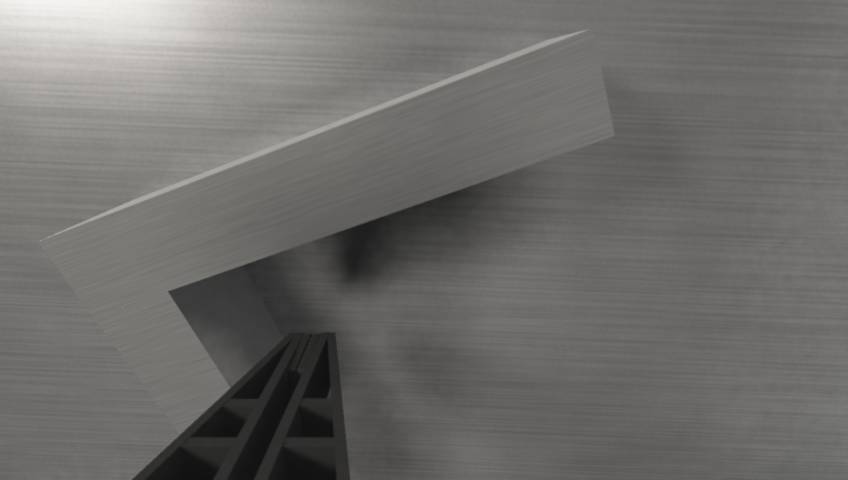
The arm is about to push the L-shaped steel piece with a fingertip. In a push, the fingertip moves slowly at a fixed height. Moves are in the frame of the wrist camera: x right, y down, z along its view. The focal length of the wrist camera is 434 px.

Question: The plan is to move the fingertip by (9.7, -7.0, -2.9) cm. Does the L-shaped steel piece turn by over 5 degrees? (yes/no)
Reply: no

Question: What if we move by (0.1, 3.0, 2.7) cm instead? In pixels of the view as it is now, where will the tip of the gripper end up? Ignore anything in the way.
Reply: (339, 427)

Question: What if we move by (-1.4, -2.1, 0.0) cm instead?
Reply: (259, 271)

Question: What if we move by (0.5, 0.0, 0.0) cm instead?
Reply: (336, 353)

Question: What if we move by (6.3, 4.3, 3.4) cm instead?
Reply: (531, 457)
